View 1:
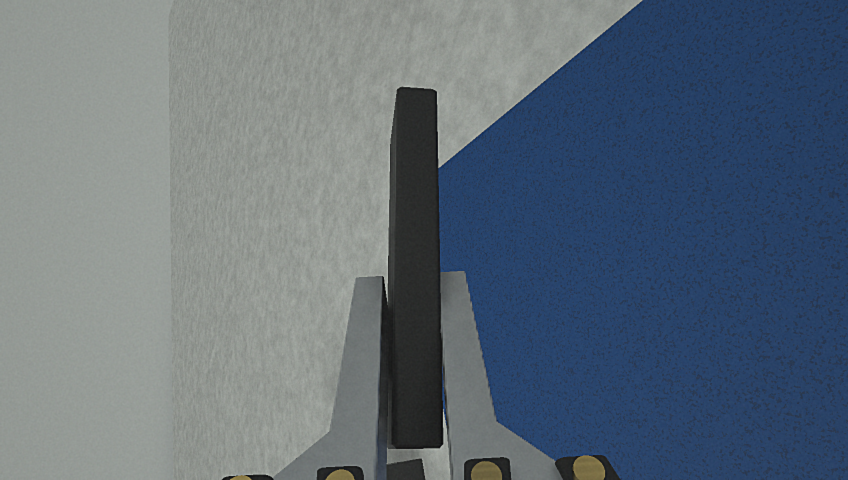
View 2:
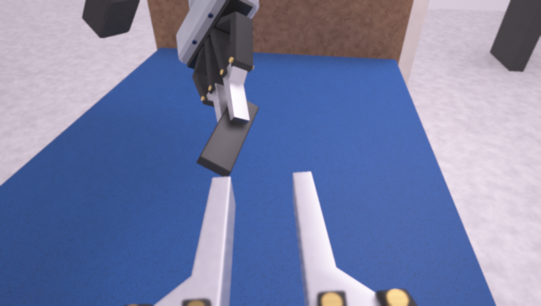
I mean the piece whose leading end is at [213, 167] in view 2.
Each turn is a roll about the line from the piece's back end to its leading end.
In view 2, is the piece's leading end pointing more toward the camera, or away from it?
toward
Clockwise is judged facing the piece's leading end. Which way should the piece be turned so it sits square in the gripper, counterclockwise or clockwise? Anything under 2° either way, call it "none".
clockwise
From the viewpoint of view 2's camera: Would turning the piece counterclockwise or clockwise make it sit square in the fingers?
clockwise
